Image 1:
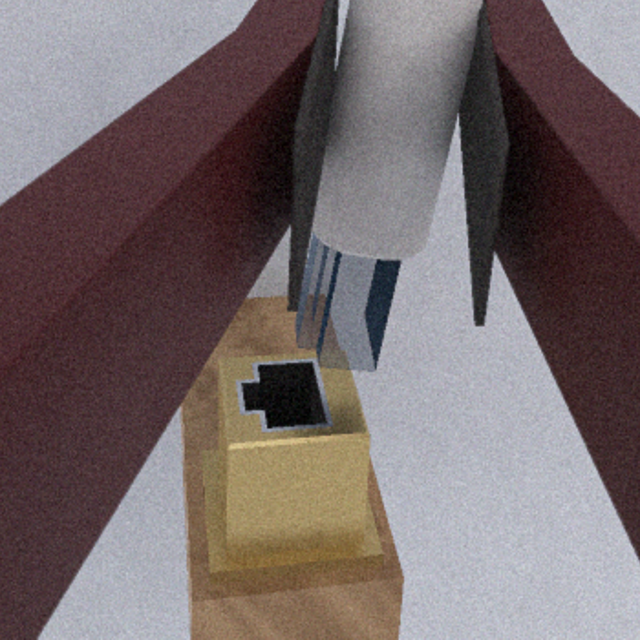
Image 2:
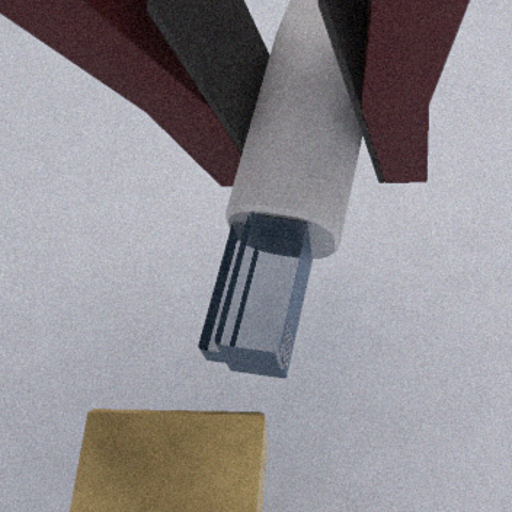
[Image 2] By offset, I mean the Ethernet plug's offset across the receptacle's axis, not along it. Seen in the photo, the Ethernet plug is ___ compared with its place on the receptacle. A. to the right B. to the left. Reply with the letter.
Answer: A

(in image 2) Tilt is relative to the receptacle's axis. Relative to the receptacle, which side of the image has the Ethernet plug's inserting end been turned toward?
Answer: Left

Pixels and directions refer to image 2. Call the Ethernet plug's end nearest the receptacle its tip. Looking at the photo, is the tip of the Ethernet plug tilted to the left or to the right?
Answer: To the left.

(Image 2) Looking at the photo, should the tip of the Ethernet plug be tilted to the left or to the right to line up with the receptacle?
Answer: To the right.
